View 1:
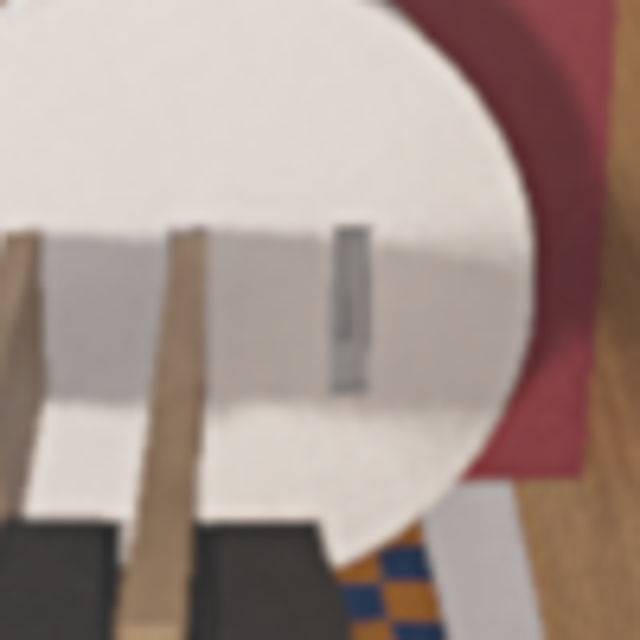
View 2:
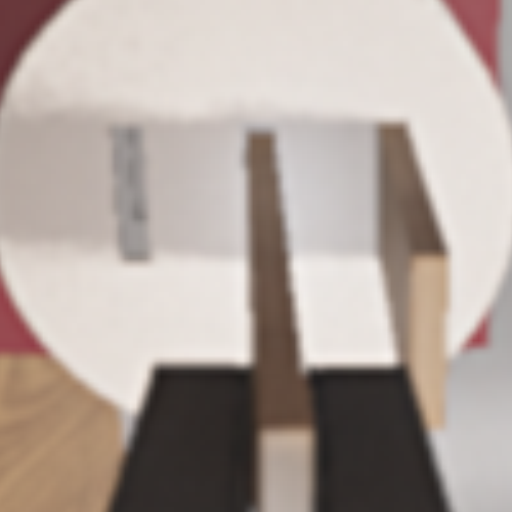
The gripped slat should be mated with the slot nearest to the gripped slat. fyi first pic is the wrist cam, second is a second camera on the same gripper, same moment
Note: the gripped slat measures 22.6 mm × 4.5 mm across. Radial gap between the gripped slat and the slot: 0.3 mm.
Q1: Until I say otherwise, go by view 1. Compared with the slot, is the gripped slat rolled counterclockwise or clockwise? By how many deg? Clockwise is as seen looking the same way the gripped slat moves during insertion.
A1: Clockwise, 1.5 deg

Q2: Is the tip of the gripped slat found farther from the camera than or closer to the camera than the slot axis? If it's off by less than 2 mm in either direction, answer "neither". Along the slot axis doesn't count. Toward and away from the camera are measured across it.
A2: neither

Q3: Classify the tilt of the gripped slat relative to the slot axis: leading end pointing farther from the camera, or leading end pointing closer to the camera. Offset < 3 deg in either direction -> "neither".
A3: neither

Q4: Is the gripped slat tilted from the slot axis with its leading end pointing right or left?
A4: Right

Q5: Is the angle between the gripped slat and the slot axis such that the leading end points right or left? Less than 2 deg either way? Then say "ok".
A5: Right
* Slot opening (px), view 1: [187, 314]
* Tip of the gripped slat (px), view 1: [189, 320]
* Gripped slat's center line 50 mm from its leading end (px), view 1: [173, 504]
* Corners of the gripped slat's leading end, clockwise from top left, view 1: [172, 232], [209, 233], [206, 405], [170, 404]
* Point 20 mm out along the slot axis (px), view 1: [189, 374]
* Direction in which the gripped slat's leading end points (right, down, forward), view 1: [0.05, -0.37, 0.93]
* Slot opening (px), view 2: [261, 194]
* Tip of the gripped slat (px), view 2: [259, 201]
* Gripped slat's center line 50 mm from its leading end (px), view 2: [270, 341]
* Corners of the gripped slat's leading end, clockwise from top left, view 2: [245, 130], [274, 130], [273, 268], [245, 269]
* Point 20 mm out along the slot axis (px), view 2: [258, 240]
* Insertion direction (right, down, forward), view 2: [0.01, -0.36, 0.93]
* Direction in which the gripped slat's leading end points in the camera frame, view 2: [-0.04, -0.35, 0.94]
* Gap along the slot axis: 2.8 mm
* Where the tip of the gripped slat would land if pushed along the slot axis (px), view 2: [260, 195]
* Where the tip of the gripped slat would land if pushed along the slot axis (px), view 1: [189, 313]
